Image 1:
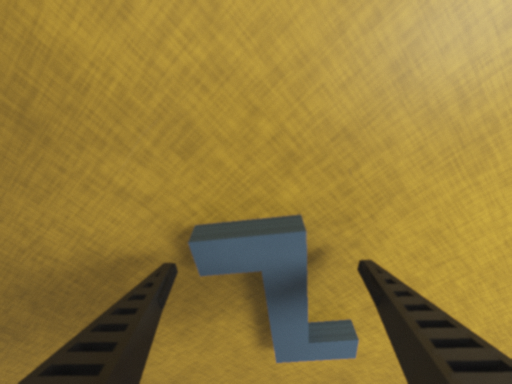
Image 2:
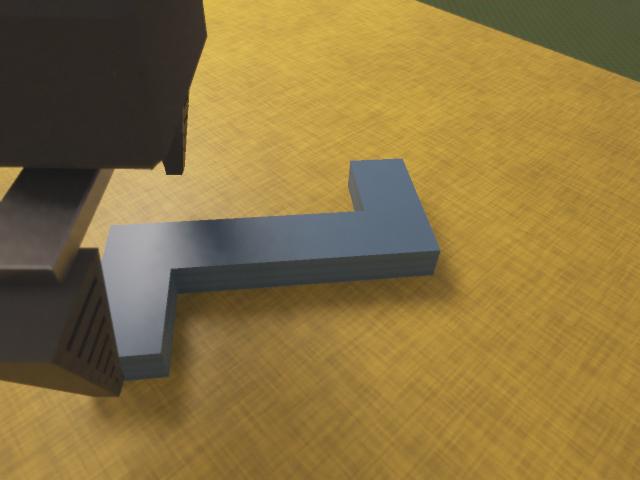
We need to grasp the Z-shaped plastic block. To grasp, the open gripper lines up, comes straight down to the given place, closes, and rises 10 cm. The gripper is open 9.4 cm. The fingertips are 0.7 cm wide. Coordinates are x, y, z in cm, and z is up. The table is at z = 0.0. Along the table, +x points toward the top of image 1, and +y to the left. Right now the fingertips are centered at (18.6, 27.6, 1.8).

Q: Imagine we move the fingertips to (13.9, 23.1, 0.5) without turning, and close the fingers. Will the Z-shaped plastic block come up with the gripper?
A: Yes.

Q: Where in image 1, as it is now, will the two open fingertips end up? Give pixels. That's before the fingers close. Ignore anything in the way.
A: (261, 302) and (402, 300)

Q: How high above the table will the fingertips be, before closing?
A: 0.5 cm
